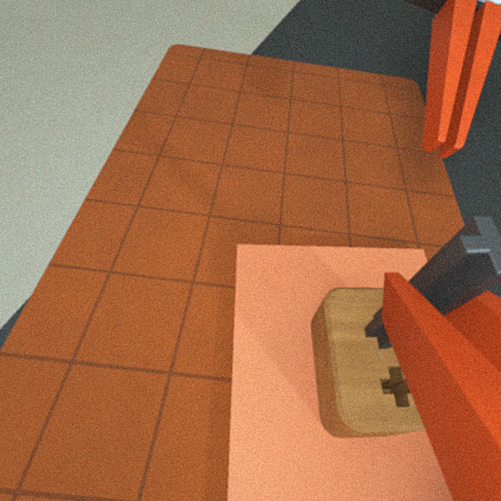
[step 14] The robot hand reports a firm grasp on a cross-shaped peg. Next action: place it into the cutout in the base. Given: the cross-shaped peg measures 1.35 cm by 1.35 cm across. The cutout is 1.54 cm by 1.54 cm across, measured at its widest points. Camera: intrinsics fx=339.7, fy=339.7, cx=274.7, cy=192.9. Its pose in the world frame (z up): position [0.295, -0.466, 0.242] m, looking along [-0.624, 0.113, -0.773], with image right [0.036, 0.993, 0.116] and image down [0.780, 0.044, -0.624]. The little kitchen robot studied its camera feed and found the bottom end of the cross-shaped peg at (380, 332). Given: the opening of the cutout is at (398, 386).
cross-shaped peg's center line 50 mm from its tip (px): (423, 298)
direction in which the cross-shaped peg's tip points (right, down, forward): [-0.02, 0.55, 0.83]
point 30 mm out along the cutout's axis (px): (431, 370)
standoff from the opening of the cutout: 12.2 mm
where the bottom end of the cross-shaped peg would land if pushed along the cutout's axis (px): (370, 340)
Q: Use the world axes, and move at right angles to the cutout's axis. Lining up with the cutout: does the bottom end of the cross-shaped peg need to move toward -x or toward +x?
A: +x
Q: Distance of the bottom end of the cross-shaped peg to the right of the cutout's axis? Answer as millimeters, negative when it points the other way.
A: -9.0
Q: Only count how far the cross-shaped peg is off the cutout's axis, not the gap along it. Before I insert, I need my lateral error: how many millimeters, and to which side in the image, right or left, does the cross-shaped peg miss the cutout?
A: 9.0 mm, left
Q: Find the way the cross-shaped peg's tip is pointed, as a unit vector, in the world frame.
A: [-0.09, 0.10, -0.99]
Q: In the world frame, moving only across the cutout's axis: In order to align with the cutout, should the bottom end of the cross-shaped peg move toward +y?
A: yes
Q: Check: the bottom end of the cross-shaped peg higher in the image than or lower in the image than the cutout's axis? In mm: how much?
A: higher, 18.5 mm
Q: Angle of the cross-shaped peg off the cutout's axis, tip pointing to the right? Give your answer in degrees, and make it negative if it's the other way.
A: 6
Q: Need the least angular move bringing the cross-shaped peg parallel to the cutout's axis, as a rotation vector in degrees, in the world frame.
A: [-6, -5, 0]
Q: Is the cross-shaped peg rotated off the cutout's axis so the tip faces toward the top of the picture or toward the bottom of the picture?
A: up
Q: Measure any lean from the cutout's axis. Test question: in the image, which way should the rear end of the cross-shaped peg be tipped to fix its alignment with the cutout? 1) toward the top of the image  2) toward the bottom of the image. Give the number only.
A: 1
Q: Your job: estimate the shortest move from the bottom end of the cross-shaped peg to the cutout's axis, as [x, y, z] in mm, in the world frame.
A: [18.8, 8.3, 0.0]
